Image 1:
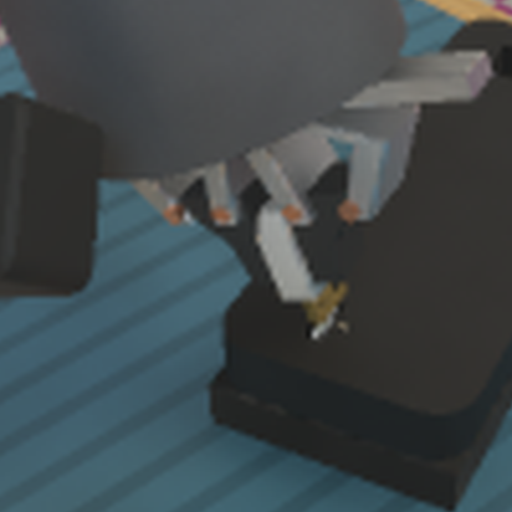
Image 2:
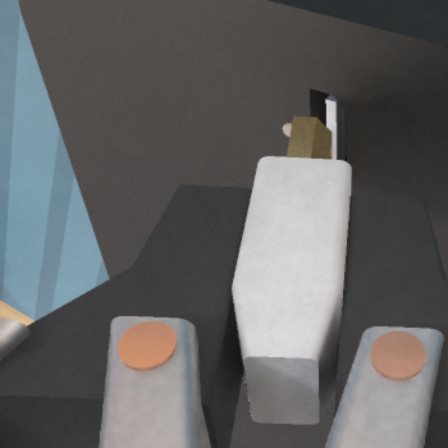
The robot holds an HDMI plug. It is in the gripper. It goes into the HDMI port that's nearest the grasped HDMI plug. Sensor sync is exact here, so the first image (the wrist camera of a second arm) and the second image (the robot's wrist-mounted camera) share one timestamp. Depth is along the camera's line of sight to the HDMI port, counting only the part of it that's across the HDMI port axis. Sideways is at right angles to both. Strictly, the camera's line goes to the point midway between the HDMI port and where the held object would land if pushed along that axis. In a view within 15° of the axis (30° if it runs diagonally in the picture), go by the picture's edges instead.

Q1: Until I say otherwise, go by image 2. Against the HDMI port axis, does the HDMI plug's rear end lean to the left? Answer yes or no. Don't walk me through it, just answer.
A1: no
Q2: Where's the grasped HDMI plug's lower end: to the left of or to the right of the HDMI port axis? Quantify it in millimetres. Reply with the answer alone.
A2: 0.0 mm
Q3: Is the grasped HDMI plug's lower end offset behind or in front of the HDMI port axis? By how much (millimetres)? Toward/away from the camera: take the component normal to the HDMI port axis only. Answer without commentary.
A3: behind, 1.0 mm
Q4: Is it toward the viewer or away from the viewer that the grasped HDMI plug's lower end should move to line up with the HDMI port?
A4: toward
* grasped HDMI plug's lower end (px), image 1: (326, 308)
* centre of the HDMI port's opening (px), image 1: (323, 320)
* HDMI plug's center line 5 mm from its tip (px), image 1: (320, 292)
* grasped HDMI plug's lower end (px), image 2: (313, 160)
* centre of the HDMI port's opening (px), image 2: (328, 140)
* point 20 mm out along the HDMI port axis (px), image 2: (250, 248)
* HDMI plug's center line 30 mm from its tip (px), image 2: (286, 368)
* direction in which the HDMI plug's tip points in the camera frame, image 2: [0.00, -0.70, 0.71]
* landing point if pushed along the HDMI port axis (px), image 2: (325, 144)
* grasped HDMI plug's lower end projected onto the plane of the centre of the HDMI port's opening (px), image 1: (327, 318)
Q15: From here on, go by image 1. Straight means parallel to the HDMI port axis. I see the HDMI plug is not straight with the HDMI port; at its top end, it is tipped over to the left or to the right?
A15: It is tipped to the left.
